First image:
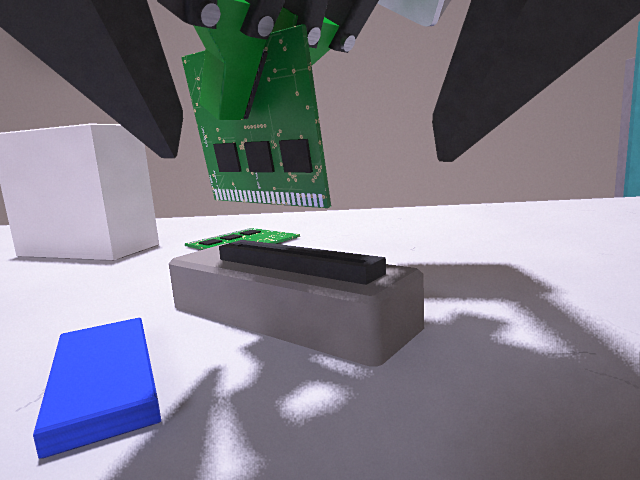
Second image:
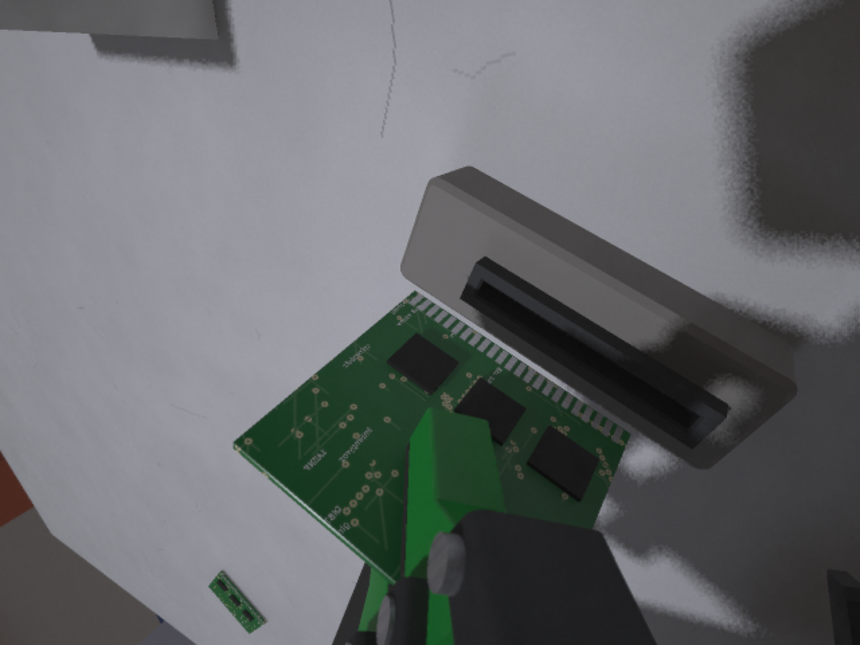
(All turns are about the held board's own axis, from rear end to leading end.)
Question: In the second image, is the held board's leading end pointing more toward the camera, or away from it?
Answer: away
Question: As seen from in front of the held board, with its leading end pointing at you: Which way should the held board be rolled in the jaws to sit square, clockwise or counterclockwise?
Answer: counterclockwise
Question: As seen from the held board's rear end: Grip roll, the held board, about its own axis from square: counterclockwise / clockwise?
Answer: counterclockwise
